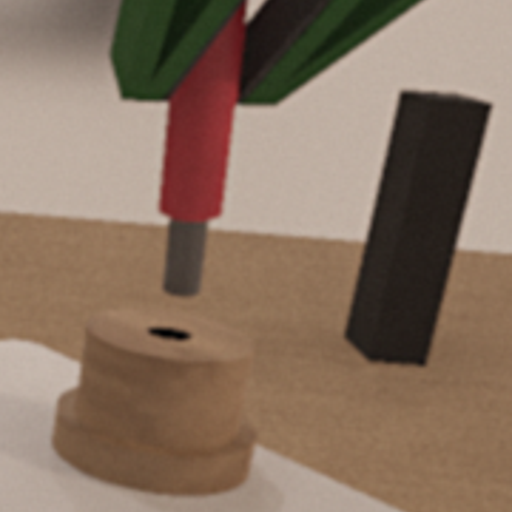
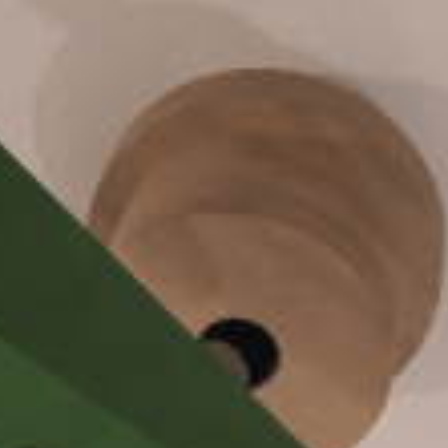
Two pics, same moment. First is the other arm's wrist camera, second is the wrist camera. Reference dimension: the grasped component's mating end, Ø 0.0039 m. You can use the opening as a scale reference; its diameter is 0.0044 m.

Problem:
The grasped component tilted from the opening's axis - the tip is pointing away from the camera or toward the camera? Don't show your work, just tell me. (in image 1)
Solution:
away
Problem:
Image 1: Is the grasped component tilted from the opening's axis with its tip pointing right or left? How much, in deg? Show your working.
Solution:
Tip at [181, 290]
20 mm back along its center line: [202, 98]
If it were straight, that would be at [215, 93]
The difference has a component of 12.6 px left
At about 10.78 px/mm, that's 12.6 / 10.78 = 1.2 mm
Its tail end leans asin(1.2 / 20) = 3° that way, so its tip points right
Answer: right, 3°
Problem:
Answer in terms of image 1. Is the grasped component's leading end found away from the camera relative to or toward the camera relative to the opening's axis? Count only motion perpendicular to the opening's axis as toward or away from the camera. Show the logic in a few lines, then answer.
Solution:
Image 1: tip at [181, 290], opening at [169, 333]
Image 2: tip at [211, 373], opening at [237, 355]
Let g be the gap along the axis, d the offset away from image 1's camera, and s the offset to the right in image 1
s ≈ 0.4 mm
In image 1 it looks 4.6 mm out along the axis: 0.96 g + 0.29 d = 4.6
In image 2 it looks 1.3 mm out along the axis: 0.55 g + 0.8 d + 0.25 s = 1.3
Solving: g = 5.5 mm, d = -2.3 mm
Answer: toward
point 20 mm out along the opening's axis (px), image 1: [202, 146]
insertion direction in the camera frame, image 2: [0.10, -0.63, 0.77]
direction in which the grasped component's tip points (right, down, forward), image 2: [0.04, -0.50, 0.86]
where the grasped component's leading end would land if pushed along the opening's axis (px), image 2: [227, 319]
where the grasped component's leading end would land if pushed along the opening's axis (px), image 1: [172, 340]
